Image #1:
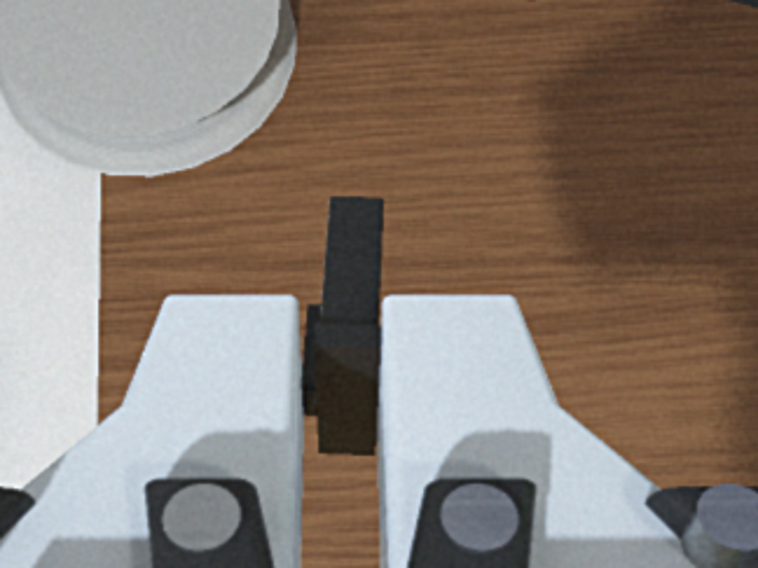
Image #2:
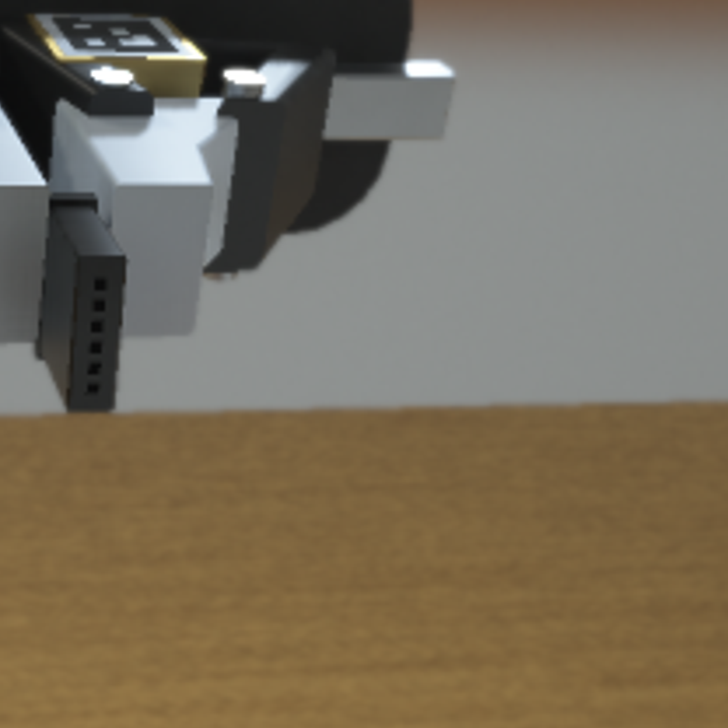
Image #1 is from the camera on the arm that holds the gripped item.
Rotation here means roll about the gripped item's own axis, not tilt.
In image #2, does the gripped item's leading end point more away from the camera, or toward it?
Toward
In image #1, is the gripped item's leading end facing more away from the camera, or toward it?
Away
